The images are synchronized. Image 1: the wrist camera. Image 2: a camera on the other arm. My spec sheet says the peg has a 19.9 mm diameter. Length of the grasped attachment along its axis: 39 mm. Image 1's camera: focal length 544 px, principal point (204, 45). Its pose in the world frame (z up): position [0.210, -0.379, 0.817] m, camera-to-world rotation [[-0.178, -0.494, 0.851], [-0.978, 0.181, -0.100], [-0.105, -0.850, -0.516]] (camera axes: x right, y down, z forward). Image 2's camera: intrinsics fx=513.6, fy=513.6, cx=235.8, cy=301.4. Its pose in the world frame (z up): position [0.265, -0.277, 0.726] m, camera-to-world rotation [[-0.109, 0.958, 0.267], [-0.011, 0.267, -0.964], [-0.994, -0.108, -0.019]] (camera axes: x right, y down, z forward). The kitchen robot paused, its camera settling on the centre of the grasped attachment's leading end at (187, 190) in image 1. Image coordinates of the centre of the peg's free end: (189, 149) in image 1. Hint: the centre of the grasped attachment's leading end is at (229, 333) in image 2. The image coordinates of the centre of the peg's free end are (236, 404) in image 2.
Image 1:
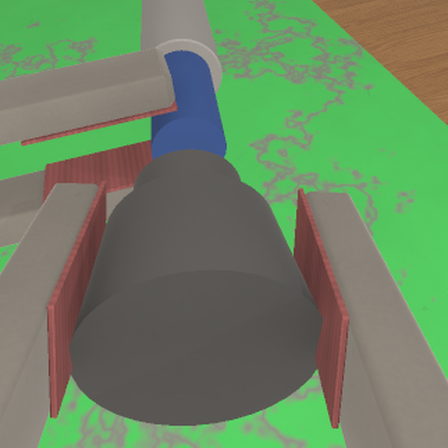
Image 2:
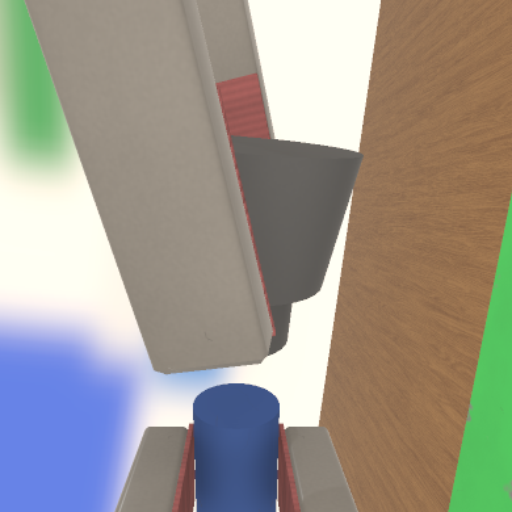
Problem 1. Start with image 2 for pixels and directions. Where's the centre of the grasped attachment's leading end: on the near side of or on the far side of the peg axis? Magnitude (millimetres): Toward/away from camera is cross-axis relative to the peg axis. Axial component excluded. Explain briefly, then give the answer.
Image 2: leading end at (229, 333), peg at (236, 404)
Image 1: leading end at (187, 190), peg at (189, 149)
Let g be the gap along the axis, d the offset away from image 2's camera, and s the offset to the right in image 2
s ≈ -1.6 mm
In image 2 it looks 14.9 mm out along the axis: 0.86 g + 0.52 d = 14.9
In image 1 it looks -1.4 mm across the axis (right is positive): 1.0 d + 0.06 s = -1.4
Solving: g = 18.1 mm, d = -1.3 mm
=> near side, 1.3 mm

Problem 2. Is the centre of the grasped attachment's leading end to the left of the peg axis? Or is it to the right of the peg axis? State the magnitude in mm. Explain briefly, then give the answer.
Leading end at (229, 333), peg at (236, 404)
Gap along the axis ≈ 18.2 mm
Pushed straight on, it lands at (229, 407)
Its miss has a component of 6.8 px left
Scale that way ≈ 4.39 px/mm
Offset = 6.8 / 4.39 = 1.5 mm
=> left, 1.5 mm

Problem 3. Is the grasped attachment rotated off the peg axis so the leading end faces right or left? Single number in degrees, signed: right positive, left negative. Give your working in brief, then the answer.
Leading end at (229, 333)
30 mm back along its center line: (240, 192)
If it were straight, that would be at (228, 191)
The difference has a component of 12.7 px right
At about 5.16 px/mm, that's 12.7 / 5.16 = 2.5 mm
Its tail end leans asin(2.5 / 30) = 5° that way, so its leading end points left
=> -5

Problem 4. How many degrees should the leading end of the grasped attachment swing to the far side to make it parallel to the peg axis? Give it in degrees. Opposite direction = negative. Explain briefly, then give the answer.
If it were straight, the grasped attachment would be seen about 67° from end-on
It's seen about 65° from end-on
Its tail end leans 67 - 65 = 2° to the near side, so its leading end points to the far side
=> -2
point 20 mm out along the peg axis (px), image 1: (194, 199)
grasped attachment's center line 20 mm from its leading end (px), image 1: (193, 262)
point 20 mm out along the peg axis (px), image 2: (236, 323)
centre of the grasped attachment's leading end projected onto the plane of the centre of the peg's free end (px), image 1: (183, 145)
